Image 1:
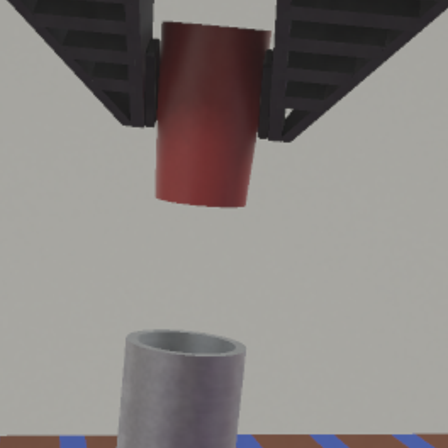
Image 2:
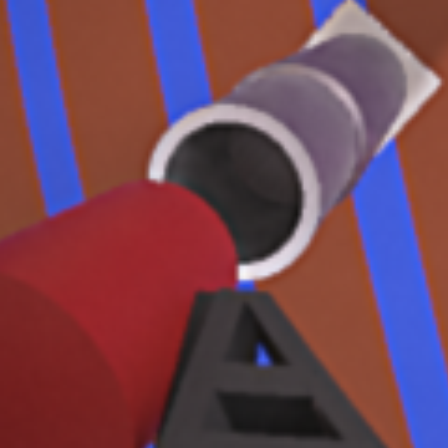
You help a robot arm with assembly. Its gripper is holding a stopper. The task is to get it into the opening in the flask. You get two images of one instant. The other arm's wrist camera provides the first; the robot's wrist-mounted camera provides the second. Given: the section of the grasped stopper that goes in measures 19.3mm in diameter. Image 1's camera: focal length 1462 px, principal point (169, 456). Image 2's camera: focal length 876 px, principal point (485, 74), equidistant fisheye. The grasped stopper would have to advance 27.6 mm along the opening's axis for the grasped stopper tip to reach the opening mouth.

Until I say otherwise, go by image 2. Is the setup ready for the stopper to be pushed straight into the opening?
Yes. It's lined up and straight, so slide it straight in.
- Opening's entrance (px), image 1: (186, 342)
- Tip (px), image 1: (200, 201)
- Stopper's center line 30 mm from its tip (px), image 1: (215, 37)
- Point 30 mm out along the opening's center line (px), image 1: (201, 188)
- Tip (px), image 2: (157, 262)
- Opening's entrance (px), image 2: (231, 194)
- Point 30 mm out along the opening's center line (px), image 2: (148, 269)
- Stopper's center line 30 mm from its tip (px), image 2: (15, 392)
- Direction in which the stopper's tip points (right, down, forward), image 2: [0.00, -0.12, 0.99]
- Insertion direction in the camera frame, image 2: [0.00, -0.12, 0.99]
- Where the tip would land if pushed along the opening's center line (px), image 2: (231, 195)
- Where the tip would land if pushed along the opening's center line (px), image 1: (186, 342)

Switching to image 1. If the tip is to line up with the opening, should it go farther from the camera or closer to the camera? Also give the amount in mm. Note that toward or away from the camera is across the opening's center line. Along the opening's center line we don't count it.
0 mm
